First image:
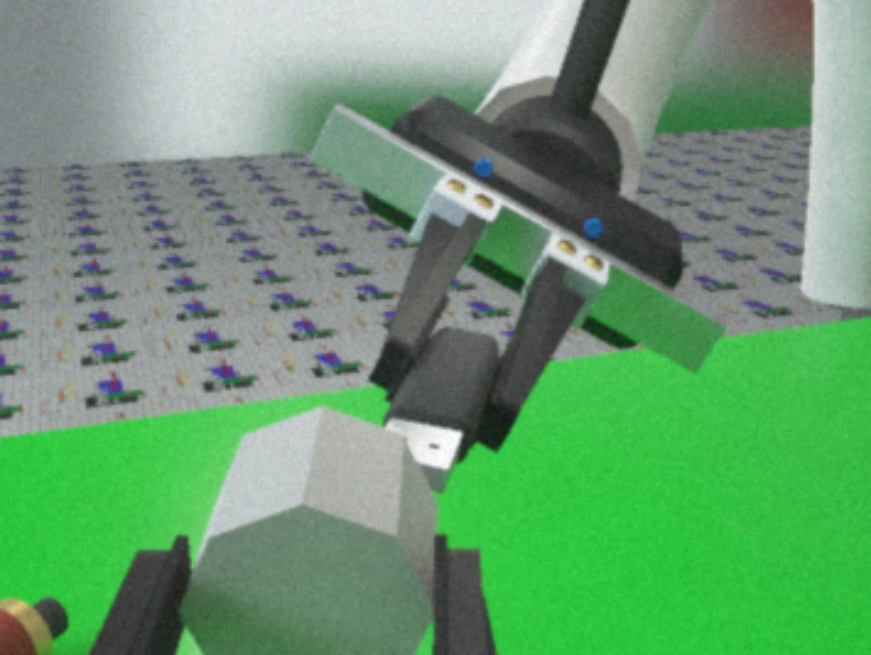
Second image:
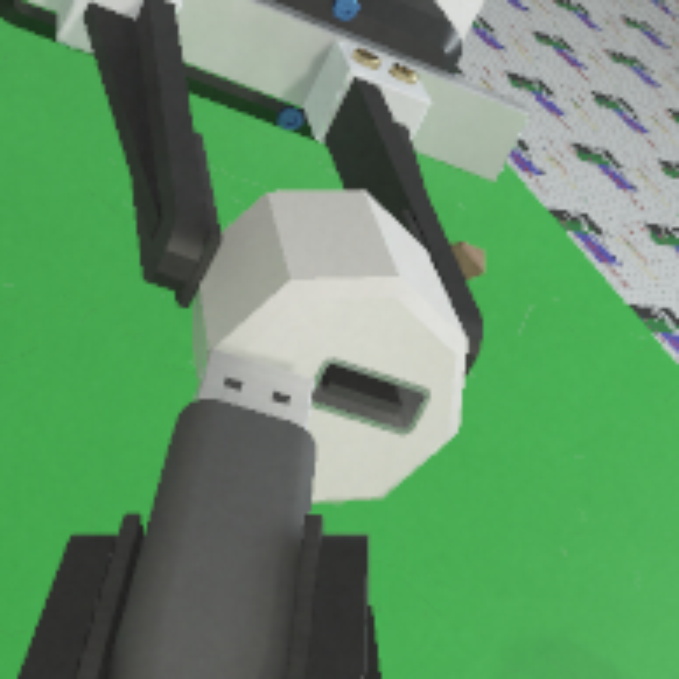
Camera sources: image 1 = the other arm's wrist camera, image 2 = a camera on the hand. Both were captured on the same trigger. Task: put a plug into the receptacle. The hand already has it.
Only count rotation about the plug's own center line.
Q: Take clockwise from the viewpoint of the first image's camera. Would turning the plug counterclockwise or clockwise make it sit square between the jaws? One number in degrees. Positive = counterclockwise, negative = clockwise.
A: -19.1
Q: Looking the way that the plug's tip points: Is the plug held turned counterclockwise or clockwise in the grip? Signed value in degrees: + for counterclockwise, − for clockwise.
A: -19.1
